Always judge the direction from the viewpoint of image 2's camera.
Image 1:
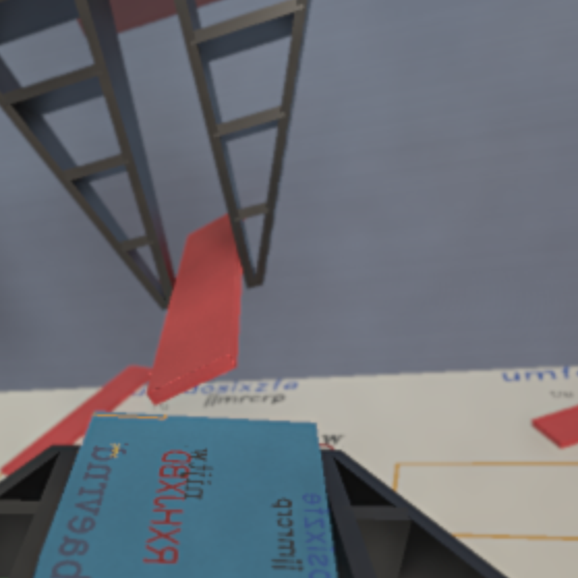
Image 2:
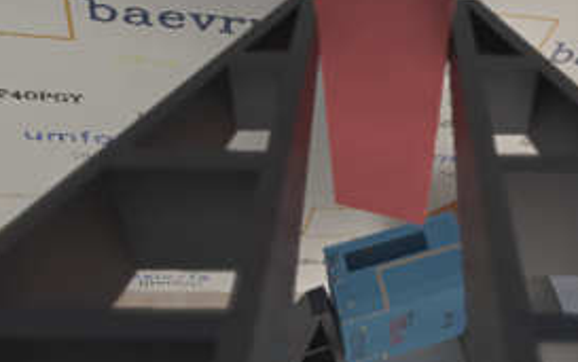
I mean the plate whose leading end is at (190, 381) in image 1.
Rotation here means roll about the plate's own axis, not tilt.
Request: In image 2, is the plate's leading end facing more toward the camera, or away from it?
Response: Away
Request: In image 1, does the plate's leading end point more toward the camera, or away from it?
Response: Toward
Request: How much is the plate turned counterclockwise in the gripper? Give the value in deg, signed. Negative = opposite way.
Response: -14
